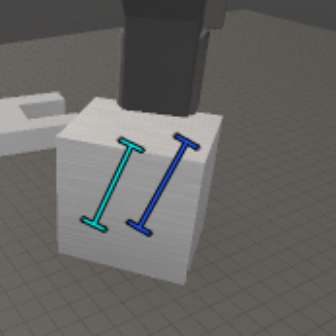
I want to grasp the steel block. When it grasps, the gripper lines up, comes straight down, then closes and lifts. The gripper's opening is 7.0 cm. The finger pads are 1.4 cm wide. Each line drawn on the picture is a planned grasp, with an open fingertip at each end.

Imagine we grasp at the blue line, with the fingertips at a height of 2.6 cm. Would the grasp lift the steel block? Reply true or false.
true
